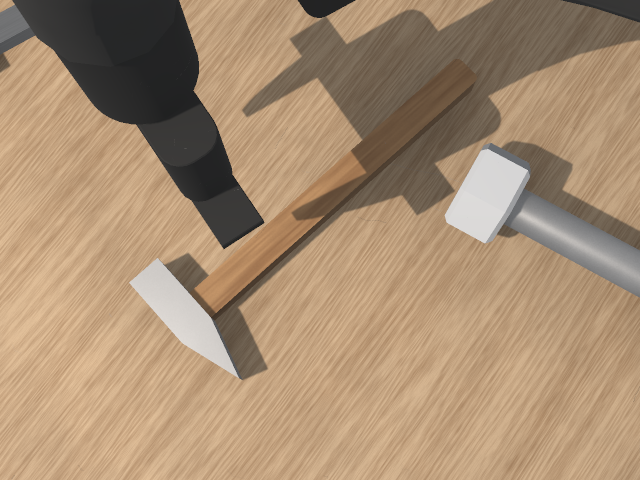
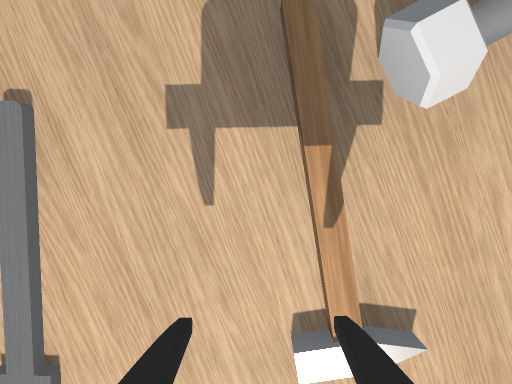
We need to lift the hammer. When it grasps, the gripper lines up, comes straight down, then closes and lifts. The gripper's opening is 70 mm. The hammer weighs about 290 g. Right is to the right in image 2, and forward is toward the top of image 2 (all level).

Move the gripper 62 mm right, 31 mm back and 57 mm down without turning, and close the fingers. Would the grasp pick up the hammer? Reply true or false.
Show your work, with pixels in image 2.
Open fingertips: (302, 325) and (405, 324)
Their height above the table: 9 mm
Way in: clear.
The fingers overlap it by 7 mm from their tips.
Width at the pads: 20 mm
Once gripped, the pads press on it about 5° from head-on.
Weight: about 290 g
Center of mass: (341, 326), 2 mm horizontally from the middle of where it's gripped
The pads can hold that.
Answer: true

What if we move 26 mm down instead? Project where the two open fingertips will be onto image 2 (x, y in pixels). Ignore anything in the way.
(202, 300) and (323, 299)

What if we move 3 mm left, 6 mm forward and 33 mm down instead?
(199, 285) and (316, 284)

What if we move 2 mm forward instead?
(192, 321) and (334, 319)

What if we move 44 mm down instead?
(207, 288) and (317, 287)
